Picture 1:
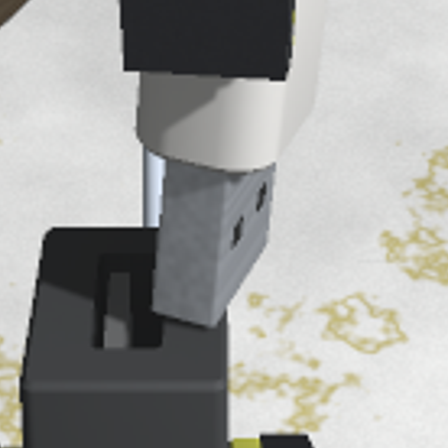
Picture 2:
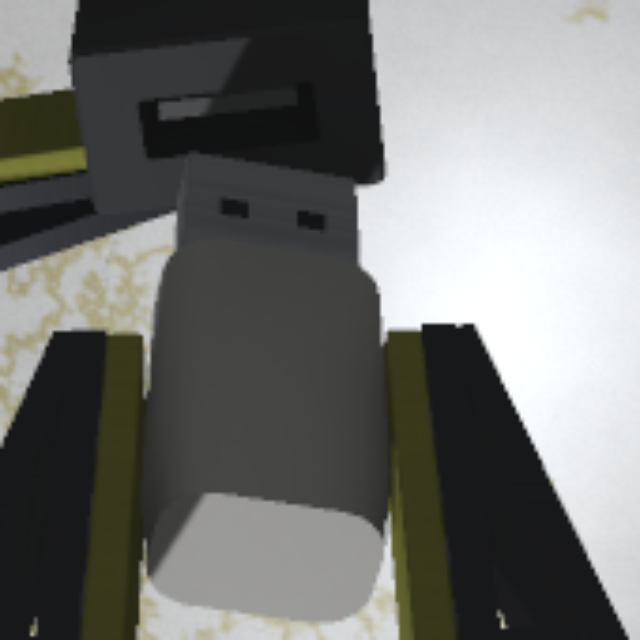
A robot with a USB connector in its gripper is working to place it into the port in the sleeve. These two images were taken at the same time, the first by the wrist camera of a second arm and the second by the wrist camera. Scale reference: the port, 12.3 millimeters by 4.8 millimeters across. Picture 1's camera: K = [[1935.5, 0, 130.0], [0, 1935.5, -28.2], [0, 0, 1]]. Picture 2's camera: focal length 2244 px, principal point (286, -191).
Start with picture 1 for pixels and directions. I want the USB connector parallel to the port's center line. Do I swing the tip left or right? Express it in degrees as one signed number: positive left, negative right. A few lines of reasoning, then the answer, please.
Tip at (210, 278)
10 mm back along its center line: (223, 150)
If it were straight, that would be at (209, 148)
The difference has a component of 14.3 px right
At about 14.97 px/mm, that's 14.3 / 14.97 = 1.0 mm
Its tail end leans asin(1.0 / 10) = 6° that way, so its tip points left
So: -6
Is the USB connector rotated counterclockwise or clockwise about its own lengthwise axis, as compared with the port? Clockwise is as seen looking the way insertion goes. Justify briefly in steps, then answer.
Across its tip, its midline runs from (180, 270) to (241, 286)
Matched to the port, that would run from (178, 276) to (243, 281)
So it's rolled about 19° clockwise
So: Clockwise
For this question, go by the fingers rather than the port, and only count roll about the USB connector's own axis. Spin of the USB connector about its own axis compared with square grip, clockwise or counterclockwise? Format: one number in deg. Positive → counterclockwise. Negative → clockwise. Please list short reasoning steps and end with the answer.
Across its tip, its midline runs from (180, 270) to (241, 286)
Square in the fingers, that would run from (178, 274) to (243, 283)
So it's rolled about 12° clockwise
So: -12
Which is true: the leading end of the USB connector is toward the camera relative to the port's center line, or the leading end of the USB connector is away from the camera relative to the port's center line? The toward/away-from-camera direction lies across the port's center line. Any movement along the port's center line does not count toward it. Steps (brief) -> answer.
Picture 1: tip at (210, 278), port at (129, 298)
Picture 2: tip at (266, 189), port at (229, 120)
Let g be the gap along the axis, d the offset away from picture 1's camera, and s the offset to the right in picture 1
s ≈ 5.6 mm
In picture 1 it looks 1.2 mm out along the axis: 0.86 g + 0.52 d - 0.01 s = 1.2
In picture 2 it looks 2.7 mm across the axis (right is positive): 0.98 d + 0.18 s = 2.7
Solving: g = 0.4 mm, d = 1.7 mm
So: Away
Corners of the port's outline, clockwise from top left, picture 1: (99, 253), (166, 253), (162, 348), (88, 348)
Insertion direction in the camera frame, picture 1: [0.03, 0.93, 0.37]
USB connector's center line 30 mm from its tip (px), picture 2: (265, 503)
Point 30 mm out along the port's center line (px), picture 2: (223, 385)
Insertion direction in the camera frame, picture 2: [-0.01, -0.38, 0.93]
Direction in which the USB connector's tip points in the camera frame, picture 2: [-0.01, -0.46, 0.89]
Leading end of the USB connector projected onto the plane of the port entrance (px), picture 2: (266, 185)
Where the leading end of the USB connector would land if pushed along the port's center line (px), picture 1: (210, 283)
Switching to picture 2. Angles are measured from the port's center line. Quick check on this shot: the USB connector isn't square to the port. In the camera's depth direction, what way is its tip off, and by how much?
Toward the camera, 6°
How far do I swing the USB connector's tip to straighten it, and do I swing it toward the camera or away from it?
6°, away from the camera
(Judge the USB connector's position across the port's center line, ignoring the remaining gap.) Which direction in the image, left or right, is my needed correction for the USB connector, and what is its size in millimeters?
Left, 2.6 mm
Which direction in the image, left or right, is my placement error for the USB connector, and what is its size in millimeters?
Right, 2.6 mm
